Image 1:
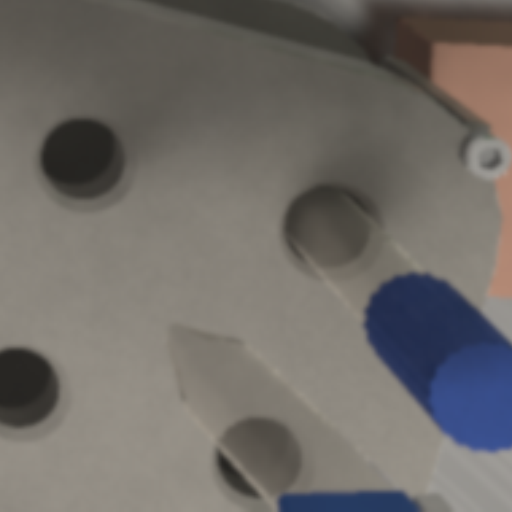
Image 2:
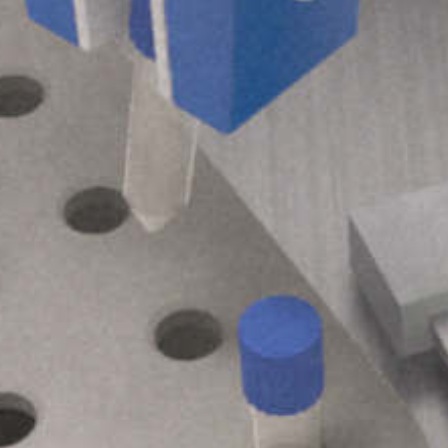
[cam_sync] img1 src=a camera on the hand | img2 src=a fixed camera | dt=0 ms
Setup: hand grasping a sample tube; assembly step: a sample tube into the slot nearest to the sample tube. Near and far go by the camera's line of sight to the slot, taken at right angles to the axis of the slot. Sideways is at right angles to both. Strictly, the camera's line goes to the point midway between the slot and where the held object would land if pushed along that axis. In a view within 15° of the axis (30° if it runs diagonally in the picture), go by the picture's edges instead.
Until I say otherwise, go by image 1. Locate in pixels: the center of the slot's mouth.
(85, 163)
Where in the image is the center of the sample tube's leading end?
(175, 334)
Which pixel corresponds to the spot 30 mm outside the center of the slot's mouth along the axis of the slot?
(187, 314)
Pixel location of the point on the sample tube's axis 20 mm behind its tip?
(311, 474)
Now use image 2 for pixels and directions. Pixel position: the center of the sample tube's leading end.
(152, 225)
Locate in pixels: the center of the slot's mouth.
(188, 330)
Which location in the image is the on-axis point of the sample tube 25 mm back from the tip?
(165, 111)
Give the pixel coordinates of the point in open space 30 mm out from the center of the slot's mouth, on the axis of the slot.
(173, 185)
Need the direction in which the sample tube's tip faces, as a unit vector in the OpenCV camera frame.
[-0.22, 0.61, 0.76]
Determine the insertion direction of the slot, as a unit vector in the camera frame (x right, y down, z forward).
[-0.07, 0.71, 0.70]
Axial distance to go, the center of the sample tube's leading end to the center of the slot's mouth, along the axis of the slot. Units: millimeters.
25.9 mm
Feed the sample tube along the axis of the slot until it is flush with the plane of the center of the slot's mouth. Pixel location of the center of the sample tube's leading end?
(166, 349)
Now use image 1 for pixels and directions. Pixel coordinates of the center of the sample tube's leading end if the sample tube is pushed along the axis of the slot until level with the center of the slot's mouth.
(89, 200)
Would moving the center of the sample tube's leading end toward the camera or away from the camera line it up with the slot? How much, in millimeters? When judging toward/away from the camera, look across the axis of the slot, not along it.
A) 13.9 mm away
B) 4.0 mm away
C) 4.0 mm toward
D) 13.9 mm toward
C
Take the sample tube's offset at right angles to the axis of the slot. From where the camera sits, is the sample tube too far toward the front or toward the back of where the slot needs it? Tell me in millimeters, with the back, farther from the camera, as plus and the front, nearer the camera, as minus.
+4.0 mm
